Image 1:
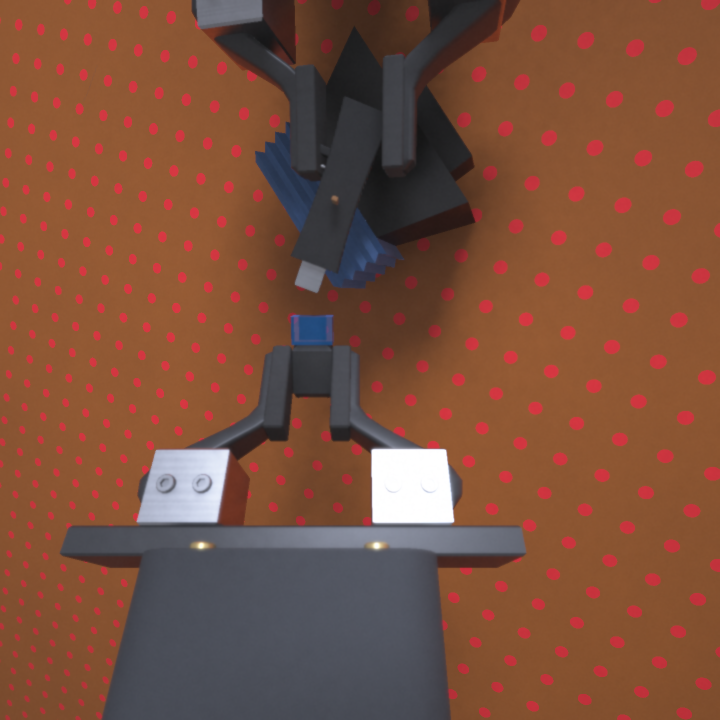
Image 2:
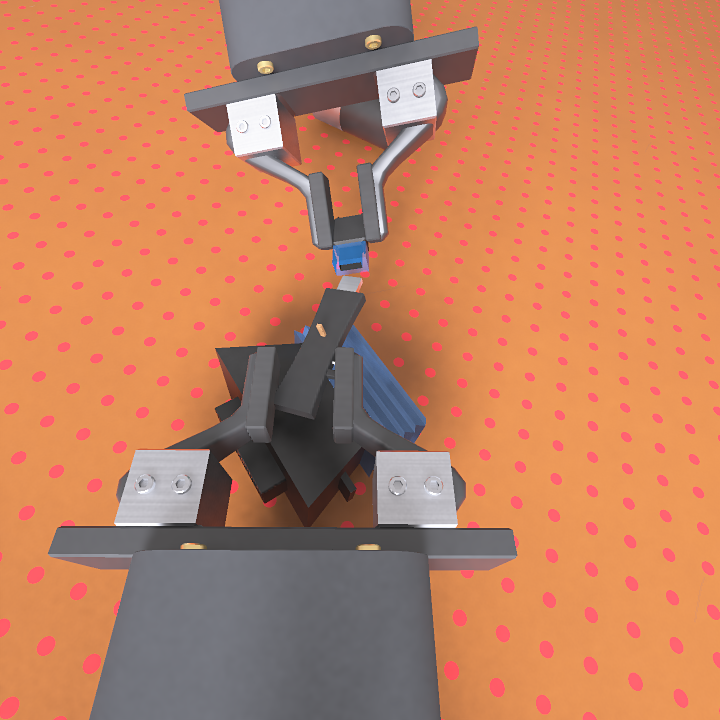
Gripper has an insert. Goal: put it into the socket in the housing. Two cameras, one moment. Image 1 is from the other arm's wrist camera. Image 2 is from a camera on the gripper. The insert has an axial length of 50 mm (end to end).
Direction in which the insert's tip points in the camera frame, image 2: [0.34, -0.83, 0.44]
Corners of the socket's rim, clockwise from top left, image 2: [338, 265], [360, 262], [362, 268], [340, 271]
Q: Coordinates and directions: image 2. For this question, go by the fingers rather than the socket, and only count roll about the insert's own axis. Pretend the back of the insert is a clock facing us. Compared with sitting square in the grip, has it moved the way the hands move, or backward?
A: It has moved backward, 14°.
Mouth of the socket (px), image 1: [312, 315]
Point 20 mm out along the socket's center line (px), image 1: [311, 244]
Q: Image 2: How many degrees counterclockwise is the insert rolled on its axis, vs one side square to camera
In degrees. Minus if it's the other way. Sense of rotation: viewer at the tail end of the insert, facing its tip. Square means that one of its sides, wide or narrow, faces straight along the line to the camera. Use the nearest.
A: 29
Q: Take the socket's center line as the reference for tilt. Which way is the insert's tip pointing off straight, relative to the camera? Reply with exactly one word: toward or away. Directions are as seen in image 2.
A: toward
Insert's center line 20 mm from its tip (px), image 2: [330, 326]
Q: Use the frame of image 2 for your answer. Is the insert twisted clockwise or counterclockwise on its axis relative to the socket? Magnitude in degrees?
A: Counterclockwise, 1°
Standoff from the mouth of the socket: 7.8 mm
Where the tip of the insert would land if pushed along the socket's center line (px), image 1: [306, 316]
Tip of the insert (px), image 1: [306, 288]
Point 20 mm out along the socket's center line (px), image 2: [349, 311]
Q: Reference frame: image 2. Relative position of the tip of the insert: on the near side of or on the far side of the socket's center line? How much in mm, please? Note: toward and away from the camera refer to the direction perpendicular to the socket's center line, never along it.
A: Near side, 2.3 mm
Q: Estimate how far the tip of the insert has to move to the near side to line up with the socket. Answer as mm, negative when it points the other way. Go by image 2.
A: -2.3
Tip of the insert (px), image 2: [353, 278]
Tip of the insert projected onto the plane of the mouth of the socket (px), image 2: [353, 261]
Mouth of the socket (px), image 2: [350, 266]
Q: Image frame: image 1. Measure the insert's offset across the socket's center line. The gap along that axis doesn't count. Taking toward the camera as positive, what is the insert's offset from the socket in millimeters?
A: 1.9 mm
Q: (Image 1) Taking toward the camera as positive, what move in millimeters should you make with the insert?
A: -1.9 mm
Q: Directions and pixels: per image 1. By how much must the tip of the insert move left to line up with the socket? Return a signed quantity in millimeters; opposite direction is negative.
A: -1.6
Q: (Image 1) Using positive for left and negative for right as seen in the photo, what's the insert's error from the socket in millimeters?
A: +1.6 mm
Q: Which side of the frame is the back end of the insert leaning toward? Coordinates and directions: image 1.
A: Right
